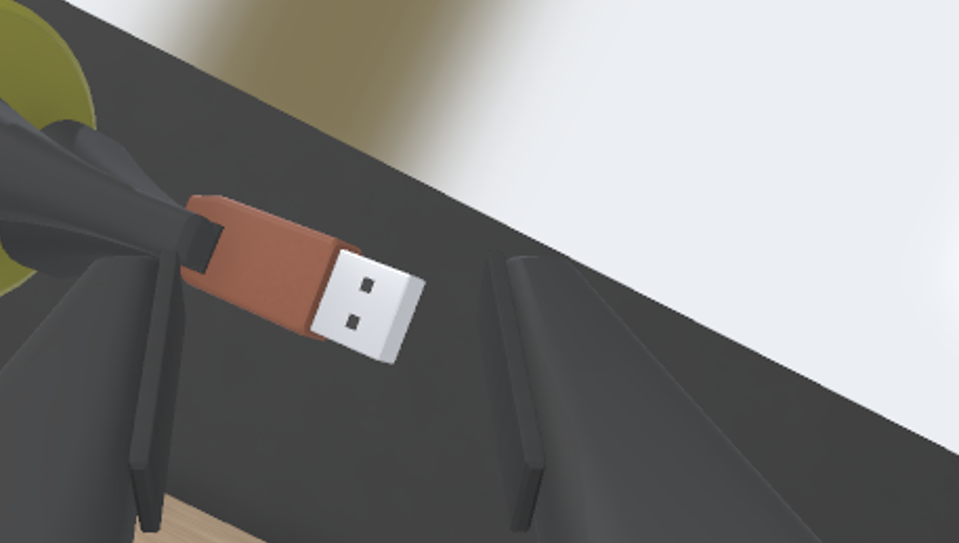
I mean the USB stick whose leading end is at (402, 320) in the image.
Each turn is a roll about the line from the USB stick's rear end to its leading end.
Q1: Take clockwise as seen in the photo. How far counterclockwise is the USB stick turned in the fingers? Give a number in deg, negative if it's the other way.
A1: 4.2
